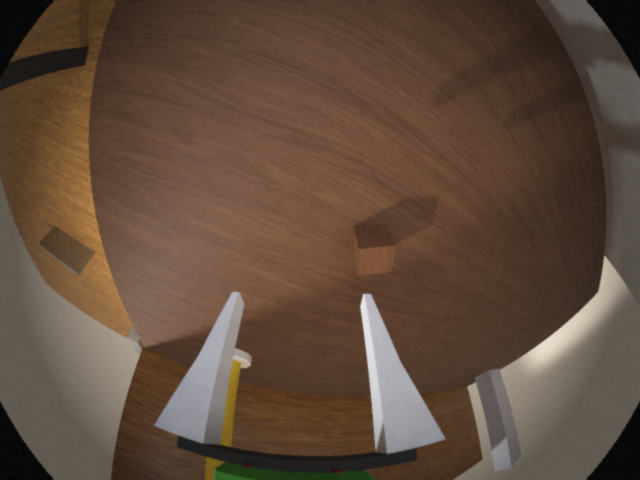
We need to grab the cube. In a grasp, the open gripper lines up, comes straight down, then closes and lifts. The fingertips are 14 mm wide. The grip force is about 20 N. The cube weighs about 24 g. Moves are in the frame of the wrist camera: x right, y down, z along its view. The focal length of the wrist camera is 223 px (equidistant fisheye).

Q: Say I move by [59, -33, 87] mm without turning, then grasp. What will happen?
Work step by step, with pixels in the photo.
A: Open fingertips: [331, 242] and [403, 242]
Their height above the table: 12 mm
Way in: clear.
The fingers overlap it by 22 mm from their tips.
Width at the pads: 35 mm
Once gripped, the pads press on it about 5° from head-on.
Weight: about 24 g
Center of mass: [372, 249], 4 mm horizontally from the middle of where it's gripped
The pads can hold that.
Answer: It's held firmly, and lifts cleanly.
